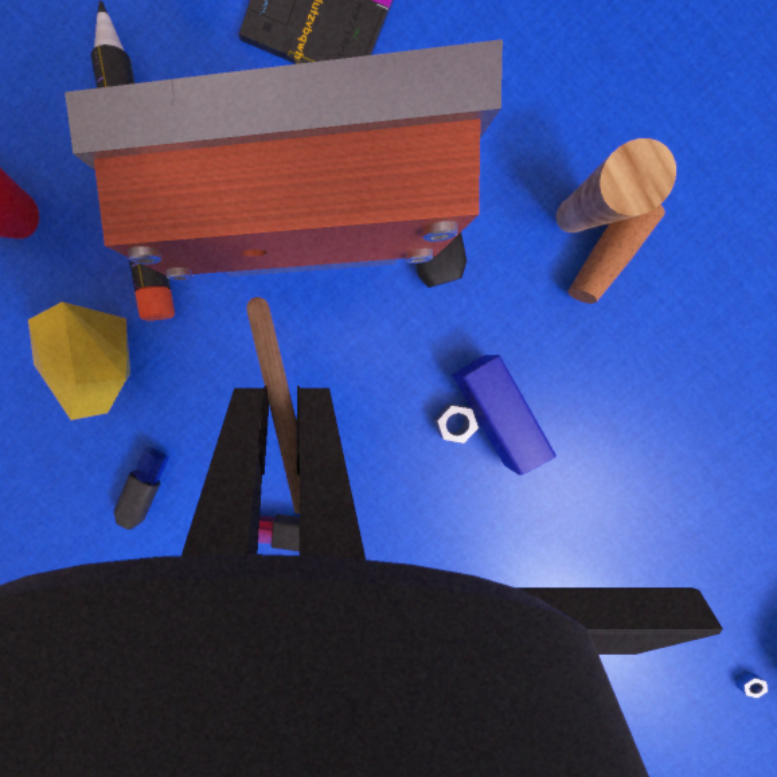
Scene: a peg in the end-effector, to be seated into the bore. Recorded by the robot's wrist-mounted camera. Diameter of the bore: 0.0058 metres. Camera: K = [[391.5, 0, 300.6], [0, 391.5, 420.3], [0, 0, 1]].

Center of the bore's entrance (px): (254, 252)
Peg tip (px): (255, 298)
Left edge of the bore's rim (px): (241, 253)
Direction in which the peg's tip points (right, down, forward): [-0.23, -0.97, 0.02]
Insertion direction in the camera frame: [-0.05, -0.99, -0.16]
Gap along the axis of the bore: 10.0 mm
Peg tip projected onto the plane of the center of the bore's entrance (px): (252, 252)
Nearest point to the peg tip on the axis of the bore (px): (257, 298)

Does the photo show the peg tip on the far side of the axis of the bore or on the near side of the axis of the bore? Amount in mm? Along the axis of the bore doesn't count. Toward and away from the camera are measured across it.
0.7 mm to the near side

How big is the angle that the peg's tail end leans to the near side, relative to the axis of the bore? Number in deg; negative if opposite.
11

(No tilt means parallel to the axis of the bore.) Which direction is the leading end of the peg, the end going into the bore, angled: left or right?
left

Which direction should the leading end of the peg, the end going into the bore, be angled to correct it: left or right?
right
